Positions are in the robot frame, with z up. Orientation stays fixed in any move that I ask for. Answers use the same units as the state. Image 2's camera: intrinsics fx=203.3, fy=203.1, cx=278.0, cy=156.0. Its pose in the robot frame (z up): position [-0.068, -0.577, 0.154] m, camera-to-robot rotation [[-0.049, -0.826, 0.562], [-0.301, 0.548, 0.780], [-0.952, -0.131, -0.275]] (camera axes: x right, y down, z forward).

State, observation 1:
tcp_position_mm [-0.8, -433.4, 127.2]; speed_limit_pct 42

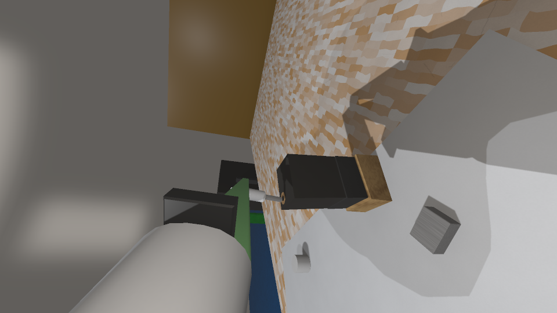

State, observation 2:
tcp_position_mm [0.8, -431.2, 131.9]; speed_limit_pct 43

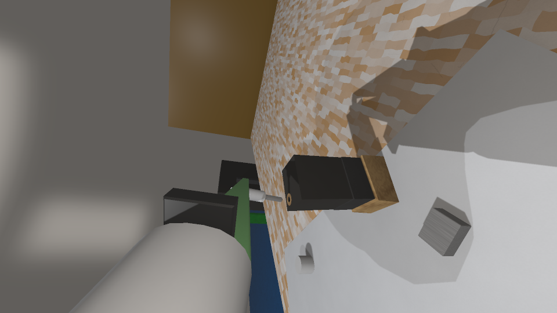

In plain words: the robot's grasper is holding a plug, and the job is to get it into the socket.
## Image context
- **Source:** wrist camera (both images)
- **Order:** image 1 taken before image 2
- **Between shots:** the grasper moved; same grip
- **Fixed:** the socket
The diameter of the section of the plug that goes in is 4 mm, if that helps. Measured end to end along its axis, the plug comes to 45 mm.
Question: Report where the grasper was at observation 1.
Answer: [-0.8, -433.4, 127.2]
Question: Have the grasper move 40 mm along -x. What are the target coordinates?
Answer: [-39.2, -431.2, 131.9]
